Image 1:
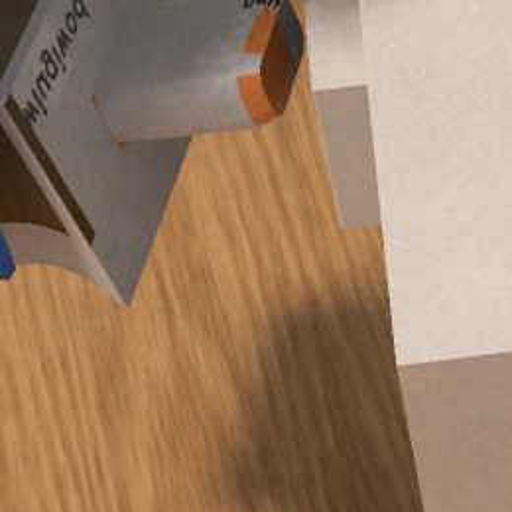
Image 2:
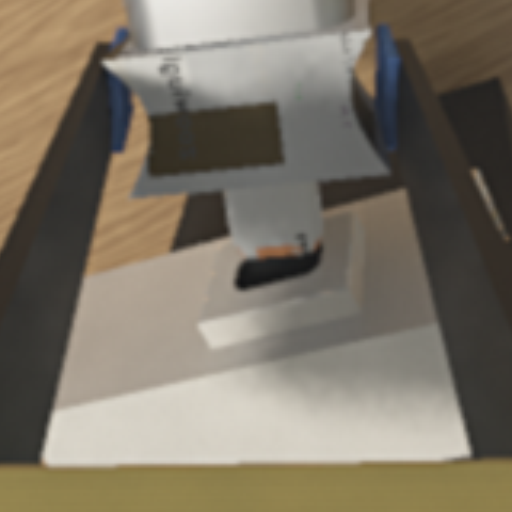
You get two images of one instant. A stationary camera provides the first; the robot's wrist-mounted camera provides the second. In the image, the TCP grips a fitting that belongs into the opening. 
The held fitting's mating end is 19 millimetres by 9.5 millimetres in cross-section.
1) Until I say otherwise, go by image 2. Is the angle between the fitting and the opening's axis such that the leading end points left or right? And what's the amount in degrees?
left, 18°

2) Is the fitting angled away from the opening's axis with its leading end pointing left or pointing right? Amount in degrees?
left, 18°
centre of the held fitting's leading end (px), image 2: [280, 246]
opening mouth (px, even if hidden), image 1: [317, 64]

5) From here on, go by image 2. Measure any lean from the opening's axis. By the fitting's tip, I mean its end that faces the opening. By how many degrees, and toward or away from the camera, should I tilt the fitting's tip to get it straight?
5 degrees, away from the camera.

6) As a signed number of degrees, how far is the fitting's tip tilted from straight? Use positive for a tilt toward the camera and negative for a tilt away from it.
+5°
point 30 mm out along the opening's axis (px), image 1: [71, 93]
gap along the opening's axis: 4 mm
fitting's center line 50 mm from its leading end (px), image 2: [243, 16]
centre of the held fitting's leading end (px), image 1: [282, 57]

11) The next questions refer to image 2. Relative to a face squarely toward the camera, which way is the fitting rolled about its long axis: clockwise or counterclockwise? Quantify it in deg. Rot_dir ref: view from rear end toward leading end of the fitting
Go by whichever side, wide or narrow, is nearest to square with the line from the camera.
clockwise, 9°
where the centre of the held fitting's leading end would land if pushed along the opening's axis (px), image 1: [317, 53]
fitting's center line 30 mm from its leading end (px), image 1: [64, 80]
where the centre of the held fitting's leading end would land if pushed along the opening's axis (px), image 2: [288, 261]

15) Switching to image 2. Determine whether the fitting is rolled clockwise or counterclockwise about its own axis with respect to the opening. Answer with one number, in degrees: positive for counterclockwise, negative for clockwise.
5

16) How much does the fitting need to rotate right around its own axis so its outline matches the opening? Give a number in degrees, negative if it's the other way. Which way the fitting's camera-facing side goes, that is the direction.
-5

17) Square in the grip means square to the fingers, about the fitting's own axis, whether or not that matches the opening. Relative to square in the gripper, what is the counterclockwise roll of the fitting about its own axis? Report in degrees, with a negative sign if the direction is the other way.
-6
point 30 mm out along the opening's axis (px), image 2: [216, 153]

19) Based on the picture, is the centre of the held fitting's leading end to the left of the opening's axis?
no

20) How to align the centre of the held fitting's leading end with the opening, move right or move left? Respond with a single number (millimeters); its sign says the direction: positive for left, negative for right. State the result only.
2
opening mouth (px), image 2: [277, 264]
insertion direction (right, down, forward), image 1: [0.99, -0.13, 0.07]
